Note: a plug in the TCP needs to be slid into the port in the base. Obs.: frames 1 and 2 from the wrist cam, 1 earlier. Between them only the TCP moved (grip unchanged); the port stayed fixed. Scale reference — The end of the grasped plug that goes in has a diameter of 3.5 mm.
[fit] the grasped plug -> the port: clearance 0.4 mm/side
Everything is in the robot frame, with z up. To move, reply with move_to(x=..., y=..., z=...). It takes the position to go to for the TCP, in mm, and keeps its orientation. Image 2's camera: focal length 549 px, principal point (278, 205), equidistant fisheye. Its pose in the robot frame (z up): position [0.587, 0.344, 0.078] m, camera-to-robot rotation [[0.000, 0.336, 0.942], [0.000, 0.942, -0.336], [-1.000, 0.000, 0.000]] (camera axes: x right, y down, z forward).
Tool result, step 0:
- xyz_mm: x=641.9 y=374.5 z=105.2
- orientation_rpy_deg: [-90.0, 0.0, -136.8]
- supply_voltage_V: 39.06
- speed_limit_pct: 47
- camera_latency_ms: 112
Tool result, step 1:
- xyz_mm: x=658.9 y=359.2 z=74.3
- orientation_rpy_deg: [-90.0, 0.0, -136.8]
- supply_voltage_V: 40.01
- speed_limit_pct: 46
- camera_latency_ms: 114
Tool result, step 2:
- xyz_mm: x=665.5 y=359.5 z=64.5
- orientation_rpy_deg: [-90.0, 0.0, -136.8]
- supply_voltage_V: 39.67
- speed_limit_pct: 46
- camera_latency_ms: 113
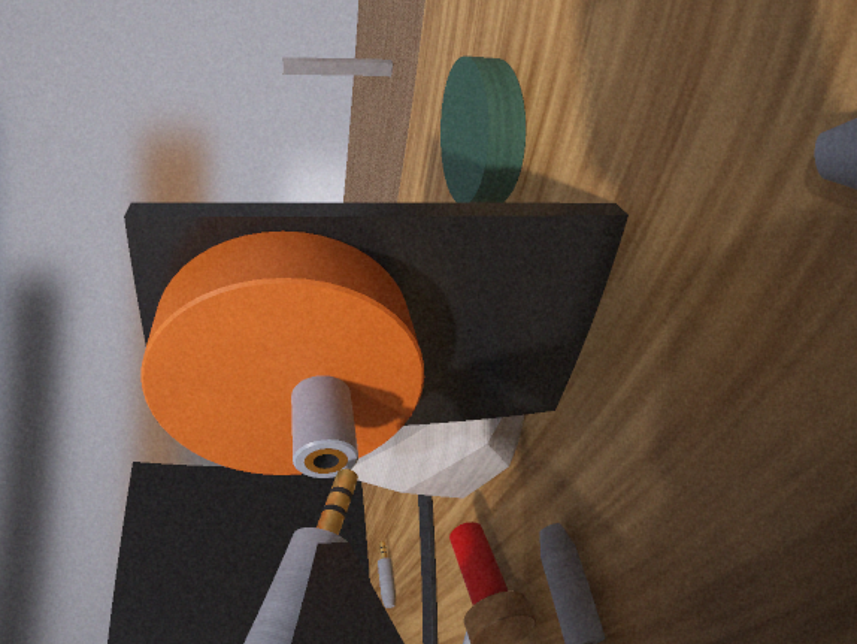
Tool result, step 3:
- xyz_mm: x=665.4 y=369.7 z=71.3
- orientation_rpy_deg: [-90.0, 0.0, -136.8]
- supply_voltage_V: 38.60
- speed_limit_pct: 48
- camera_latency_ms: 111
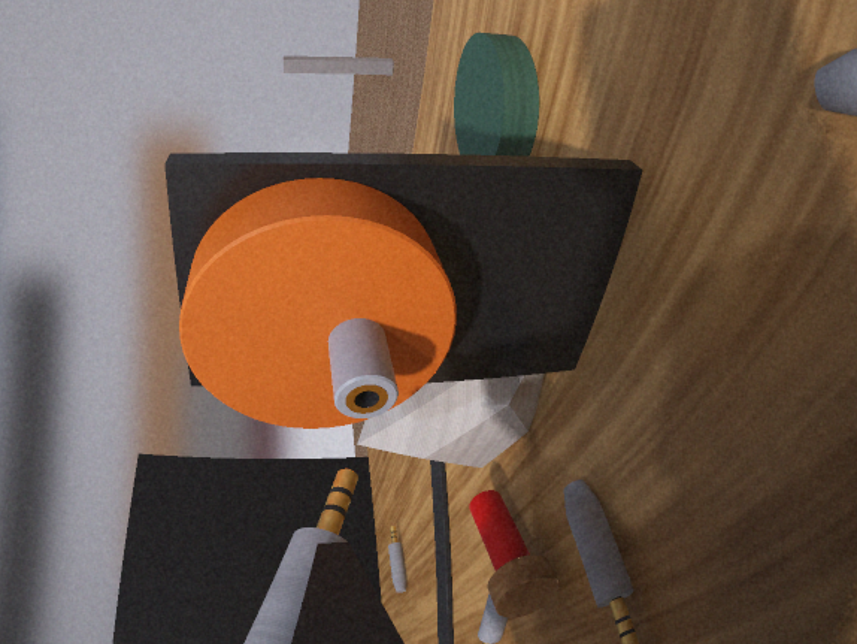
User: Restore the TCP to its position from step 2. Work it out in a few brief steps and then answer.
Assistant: Now at x=665.4 y=369.7 z=71.3
Move by x=0.1 y=-10.2 z=-6.8
x: 665.4 + 0.1 = 665.5
y: 369.7 - 10.2 = 359.5
z: 71.3 - 6.8 = 64.5
Final answer: move_to(x=665.5, y=359.5, z=64.5)

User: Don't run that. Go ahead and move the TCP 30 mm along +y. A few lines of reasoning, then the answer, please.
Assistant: Now at x=665.4 y=369.7 z=71.3
Move by x=0.0 y=30.0 z=0.0
x: 665.4 + 0.0 = 665.4
y: 369.7 + 30.0 = 399.7
z: 71.3 + 0.0 = 71.3
Final answer: move_to(x=665.4, y=399.7, z=71.3)
